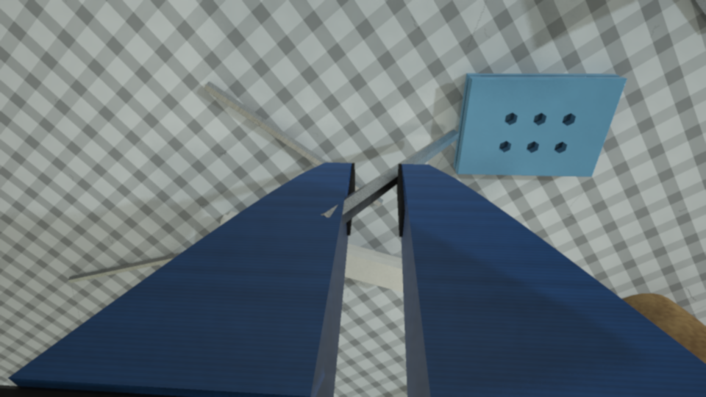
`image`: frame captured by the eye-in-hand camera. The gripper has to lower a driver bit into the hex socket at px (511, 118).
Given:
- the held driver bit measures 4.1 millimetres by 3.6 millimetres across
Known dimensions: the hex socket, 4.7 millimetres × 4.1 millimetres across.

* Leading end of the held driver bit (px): (453, 134)
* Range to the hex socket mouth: 14.5 cm
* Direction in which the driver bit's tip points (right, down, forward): [0.49, -0.32, 0.81]
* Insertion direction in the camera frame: [0.07, -0.50, 0.86]
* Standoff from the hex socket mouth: 4.4 mm
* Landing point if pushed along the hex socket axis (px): (451, 130)
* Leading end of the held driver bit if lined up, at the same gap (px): (515, 122)

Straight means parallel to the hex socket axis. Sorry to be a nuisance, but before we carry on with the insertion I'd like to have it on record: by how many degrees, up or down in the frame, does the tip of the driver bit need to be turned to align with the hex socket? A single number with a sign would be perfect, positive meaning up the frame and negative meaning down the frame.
+7.6°

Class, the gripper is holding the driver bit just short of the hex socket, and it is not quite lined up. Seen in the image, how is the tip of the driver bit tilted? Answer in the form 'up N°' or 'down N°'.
down 7.6°

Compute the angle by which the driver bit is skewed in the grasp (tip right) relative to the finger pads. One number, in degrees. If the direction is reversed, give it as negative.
25.2

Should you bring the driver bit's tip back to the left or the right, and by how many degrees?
The left, 25.2°

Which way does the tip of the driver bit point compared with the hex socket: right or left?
Right

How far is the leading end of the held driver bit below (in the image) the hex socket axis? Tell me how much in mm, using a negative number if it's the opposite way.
4.9

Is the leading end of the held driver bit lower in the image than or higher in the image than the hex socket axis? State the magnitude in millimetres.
Lower, 4.9 mm

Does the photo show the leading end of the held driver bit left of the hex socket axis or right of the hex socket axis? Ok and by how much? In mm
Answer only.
Left, 20.4 mm

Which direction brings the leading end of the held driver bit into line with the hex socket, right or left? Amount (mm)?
Right, 20.4 mm
